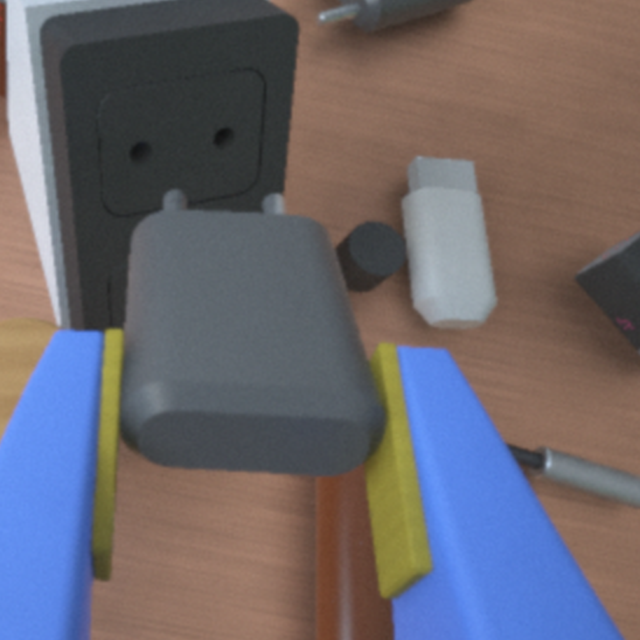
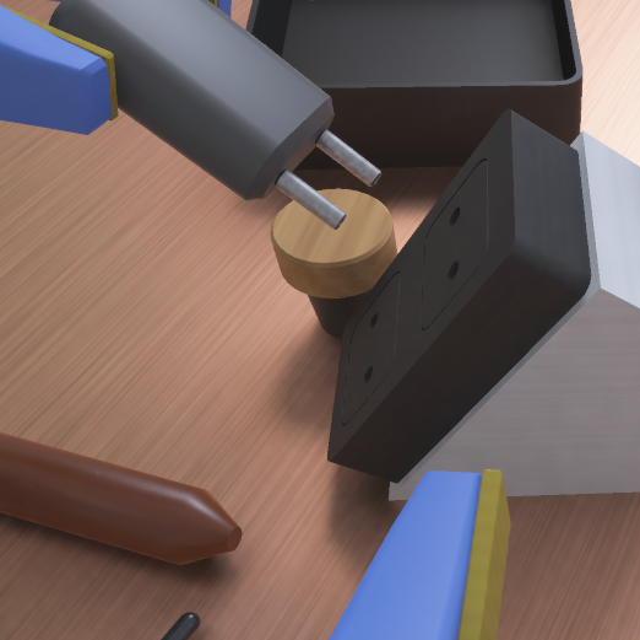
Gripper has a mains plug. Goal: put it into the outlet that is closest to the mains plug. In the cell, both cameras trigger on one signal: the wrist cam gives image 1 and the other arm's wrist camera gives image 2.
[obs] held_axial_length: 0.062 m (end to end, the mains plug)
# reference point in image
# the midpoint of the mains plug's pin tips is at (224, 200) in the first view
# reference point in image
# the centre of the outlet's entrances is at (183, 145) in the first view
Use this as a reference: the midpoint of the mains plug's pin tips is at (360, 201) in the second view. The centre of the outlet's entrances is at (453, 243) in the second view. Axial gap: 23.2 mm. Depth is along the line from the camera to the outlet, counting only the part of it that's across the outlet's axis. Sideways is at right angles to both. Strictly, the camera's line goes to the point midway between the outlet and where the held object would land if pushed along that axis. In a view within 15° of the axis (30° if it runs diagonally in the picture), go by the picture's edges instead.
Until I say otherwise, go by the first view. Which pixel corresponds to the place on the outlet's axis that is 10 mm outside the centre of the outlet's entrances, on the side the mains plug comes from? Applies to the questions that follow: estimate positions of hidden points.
(199, 165)

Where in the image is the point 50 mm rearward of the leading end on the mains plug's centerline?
(244, 378)

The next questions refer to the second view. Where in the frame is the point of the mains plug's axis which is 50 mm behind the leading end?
(152, 43)

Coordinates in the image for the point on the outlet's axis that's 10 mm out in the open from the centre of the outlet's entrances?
(415, 224)

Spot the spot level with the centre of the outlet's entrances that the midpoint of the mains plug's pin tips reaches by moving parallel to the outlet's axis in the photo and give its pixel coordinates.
(451, 246)

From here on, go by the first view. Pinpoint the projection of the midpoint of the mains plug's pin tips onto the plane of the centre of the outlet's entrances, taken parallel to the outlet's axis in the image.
(182, 150)

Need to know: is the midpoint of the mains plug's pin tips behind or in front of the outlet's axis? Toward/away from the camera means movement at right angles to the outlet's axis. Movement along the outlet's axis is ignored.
Behind

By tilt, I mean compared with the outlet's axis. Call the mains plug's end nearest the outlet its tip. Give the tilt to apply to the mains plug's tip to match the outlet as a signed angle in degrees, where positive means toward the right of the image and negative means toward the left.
-16°

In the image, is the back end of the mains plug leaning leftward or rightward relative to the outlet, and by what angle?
Leftward, 16°

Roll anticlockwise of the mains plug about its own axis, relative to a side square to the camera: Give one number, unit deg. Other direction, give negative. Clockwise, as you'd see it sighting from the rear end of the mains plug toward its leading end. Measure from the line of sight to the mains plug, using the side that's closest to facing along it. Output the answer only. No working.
-12

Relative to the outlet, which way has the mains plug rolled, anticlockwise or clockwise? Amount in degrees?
Clockwise, 4°

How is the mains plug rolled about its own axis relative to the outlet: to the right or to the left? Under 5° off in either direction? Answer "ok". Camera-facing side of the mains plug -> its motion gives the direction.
ok
